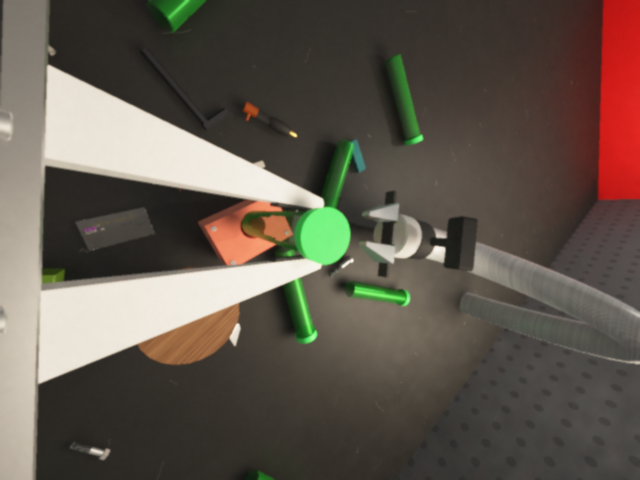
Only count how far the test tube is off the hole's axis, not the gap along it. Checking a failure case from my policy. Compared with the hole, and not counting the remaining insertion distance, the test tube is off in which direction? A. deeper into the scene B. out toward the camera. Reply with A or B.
B
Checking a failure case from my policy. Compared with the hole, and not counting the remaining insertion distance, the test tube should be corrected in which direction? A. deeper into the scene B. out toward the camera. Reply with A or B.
A
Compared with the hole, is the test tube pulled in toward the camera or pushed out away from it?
Pulled in
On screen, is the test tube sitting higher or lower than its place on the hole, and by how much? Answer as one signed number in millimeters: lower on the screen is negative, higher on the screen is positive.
+3 mm
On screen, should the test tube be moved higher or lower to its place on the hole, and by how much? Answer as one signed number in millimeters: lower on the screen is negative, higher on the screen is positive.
-3 mm
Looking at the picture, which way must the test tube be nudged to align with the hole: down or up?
Down
